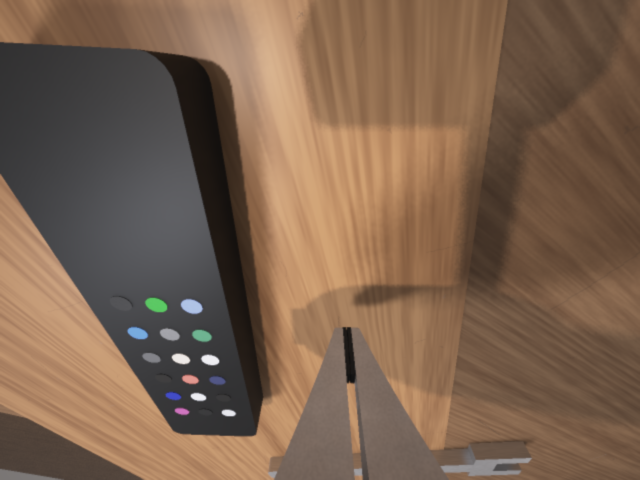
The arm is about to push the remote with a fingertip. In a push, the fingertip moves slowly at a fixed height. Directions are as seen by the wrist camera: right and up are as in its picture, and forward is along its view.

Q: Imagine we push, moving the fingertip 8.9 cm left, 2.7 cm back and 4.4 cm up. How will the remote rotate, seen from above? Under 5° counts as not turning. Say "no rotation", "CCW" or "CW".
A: CCW
